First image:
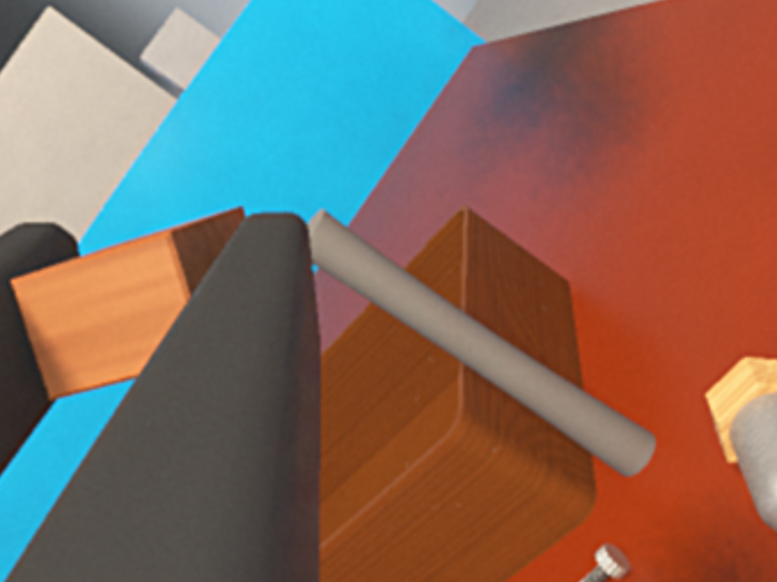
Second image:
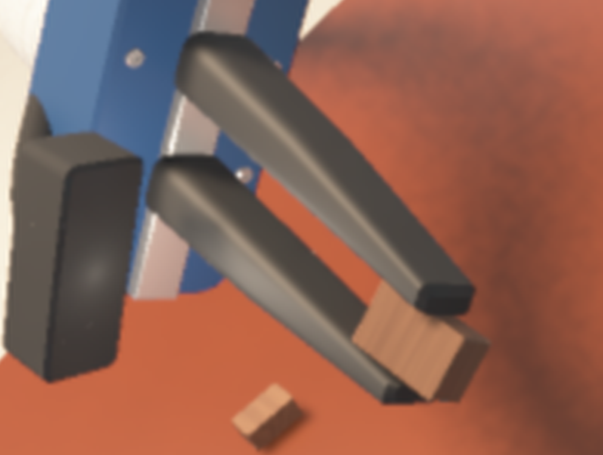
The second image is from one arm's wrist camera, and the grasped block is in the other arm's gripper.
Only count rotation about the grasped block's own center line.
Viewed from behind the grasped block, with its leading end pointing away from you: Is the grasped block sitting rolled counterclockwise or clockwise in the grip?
Counterclockwise
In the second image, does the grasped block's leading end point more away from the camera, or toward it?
Toward
